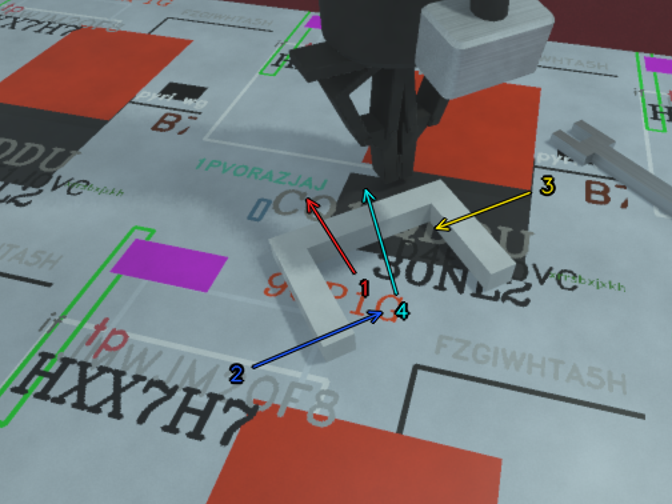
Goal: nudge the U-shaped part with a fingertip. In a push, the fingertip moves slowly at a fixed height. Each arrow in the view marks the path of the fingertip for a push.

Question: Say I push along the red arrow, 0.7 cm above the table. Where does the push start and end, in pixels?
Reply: From (354, 272) to (308, 200)

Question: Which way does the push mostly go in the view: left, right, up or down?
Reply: up

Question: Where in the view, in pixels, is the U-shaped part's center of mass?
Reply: (381, 248)

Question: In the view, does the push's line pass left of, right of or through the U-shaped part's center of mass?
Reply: Left of it

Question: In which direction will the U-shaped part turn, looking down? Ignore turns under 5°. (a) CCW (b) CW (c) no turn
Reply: b
